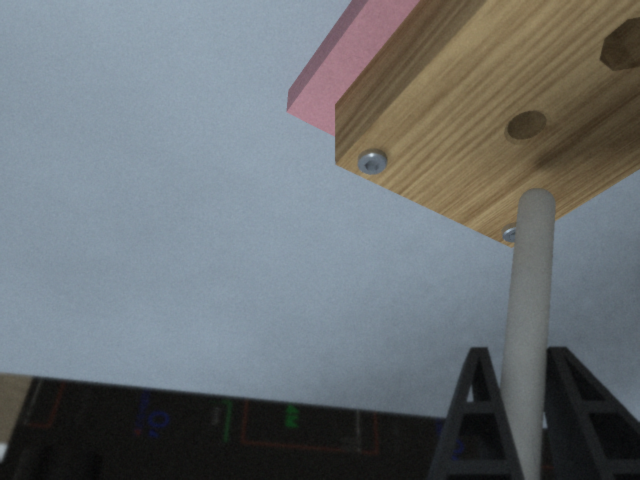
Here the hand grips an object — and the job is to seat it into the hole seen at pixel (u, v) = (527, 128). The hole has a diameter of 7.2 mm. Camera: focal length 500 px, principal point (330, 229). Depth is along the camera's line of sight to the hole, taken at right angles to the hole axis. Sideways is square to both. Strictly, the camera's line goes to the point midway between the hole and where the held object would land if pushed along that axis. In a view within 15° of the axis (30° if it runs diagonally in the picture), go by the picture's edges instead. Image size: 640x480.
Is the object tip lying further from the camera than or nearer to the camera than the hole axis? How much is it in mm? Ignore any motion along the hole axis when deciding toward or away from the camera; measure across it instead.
Further, 10.9 mm
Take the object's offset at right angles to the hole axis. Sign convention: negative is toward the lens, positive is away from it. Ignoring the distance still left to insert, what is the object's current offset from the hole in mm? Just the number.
10.9
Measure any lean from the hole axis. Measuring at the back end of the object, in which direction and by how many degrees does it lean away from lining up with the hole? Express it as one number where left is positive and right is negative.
+17°
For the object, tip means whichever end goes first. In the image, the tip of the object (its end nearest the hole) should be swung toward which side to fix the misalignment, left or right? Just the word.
left
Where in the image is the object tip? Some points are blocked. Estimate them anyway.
(537, 191)
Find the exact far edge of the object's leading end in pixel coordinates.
(539, 195)
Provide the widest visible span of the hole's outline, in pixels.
41 px
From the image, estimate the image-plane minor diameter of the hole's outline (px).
26 px
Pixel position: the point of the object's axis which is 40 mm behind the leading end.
(522, 389)
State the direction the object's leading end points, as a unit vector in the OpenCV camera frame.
[0.26, -0.85, 0.46]
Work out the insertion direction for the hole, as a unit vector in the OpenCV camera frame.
[0.00, -0.79, 0.61]
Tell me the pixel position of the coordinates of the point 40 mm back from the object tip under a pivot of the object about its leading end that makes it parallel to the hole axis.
(603, 386)
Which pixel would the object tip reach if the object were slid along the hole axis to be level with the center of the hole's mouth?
(529, 166)
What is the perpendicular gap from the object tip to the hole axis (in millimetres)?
11.1 mm
